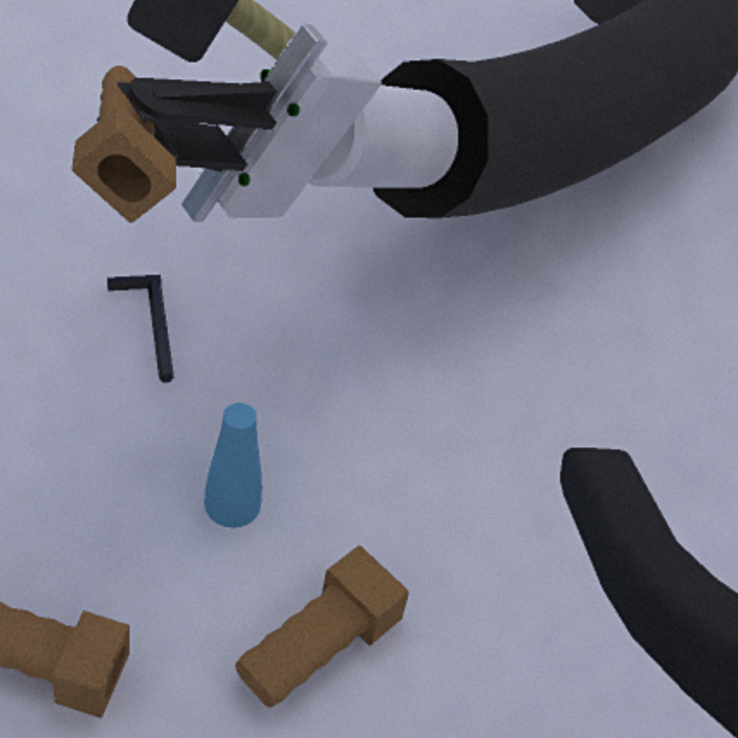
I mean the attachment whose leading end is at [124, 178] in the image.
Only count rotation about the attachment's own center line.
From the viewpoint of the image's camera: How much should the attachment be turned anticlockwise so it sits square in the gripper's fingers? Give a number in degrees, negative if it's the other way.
+19
